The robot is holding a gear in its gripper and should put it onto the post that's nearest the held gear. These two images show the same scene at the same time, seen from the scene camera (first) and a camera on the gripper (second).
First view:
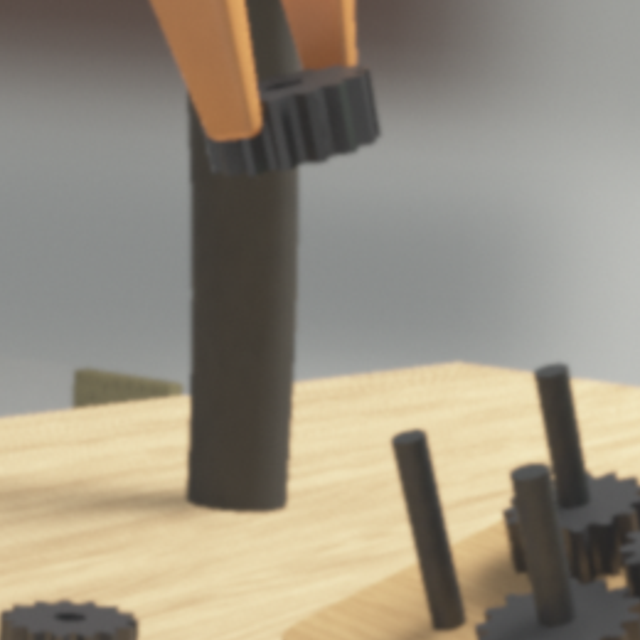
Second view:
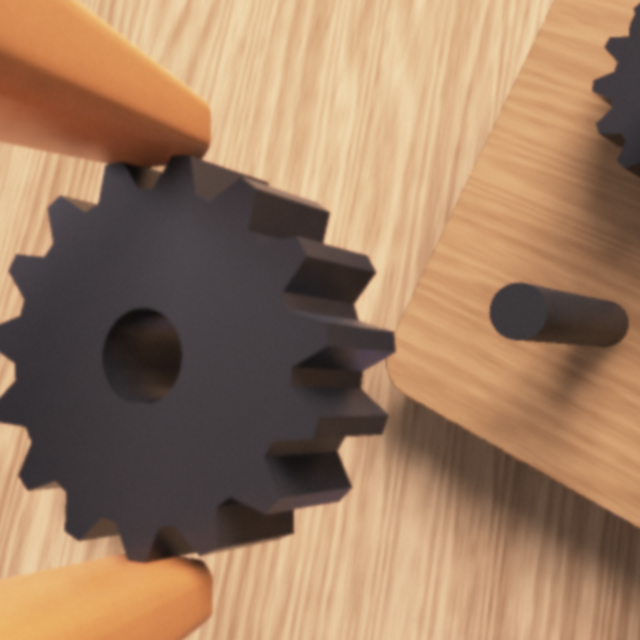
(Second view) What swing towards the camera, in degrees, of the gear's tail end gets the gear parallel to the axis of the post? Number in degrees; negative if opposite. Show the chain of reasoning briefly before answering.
Leading end at (223, 361)
10 mm back along its center line: (180, 358)
If it were straight, that would be at (178, 360)
The difference has a component of 1.4 px towards the camera
At about 6.85 px/mm, that's 1.4 / 6.85 = 0.2 mm
Its tail end leans asin(0.2 / 10) = 1° that way, so its leading end points away from the camera
Answer: -1
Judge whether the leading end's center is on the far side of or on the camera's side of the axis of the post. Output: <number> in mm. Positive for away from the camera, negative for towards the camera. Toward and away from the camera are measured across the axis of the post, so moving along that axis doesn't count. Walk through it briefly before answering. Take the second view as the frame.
The second view: leading end at (223, 361), post at (517, 311)
The first view: leading end at (296, 152), post at (408, 436)
Let g be the gap along the axis, d the offset away from the second view's camera, and s the offset downward in the second view
s ≈ 11.0 mm
In the second view it looks 34.4 mm out along the axis: 0.31 g + 0.95 d - 0.08 s = 34.4
In the first view it looks 81.5 mm out along the axis: 0.94 g + 0.2 d - 0.28 s = 81.5
Solving: g = 88.2 mm, d = 8.4 mm
Answer: 8.4
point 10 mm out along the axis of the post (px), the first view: (401, 404)
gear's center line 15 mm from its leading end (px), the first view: (285, 97)
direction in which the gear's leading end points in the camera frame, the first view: [0.20, 0.90, 0.39]
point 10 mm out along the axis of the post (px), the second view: (499, 308)
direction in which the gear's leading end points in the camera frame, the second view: [0.56, 0.05, 0.83]
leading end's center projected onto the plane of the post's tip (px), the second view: (470, 365)
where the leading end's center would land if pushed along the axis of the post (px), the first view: (365, 450)
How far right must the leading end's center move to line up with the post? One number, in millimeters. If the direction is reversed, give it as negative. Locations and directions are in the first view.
13.2
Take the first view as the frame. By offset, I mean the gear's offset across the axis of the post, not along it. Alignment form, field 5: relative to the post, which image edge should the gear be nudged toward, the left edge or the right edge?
Right edge
